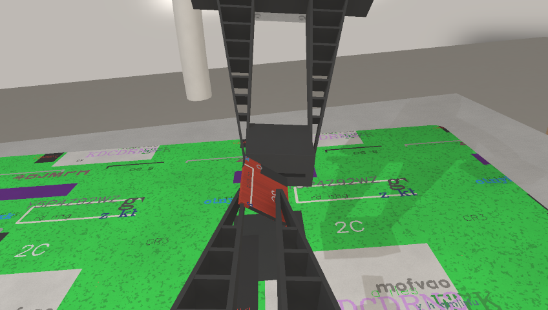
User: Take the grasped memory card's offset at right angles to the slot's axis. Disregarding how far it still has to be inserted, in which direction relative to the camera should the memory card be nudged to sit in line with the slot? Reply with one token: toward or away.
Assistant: away
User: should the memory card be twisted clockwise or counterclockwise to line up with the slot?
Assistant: counterclockwise
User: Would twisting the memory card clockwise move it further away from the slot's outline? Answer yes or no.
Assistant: Yes
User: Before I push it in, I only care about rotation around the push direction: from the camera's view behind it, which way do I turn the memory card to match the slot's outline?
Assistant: Counterclockwise
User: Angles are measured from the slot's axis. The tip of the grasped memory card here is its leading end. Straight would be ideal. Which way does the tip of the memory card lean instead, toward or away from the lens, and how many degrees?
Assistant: Toward the lens, 3°
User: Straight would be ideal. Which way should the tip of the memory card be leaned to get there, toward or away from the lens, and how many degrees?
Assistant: Away from the lens, 3°
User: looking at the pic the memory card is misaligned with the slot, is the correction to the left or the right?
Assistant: to the right
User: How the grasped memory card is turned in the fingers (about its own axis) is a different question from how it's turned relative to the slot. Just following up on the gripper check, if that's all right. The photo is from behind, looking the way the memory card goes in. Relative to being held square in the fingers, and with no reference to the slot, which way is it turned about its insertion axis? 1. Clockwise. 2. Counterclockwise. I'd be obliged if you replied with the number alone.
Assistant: 1
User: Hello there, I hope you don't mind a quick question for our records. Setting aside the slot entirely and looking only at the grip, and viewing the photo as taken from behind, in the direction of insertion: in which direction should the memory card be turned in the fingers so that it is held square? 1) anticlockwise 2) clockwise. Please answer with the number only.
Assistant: 1
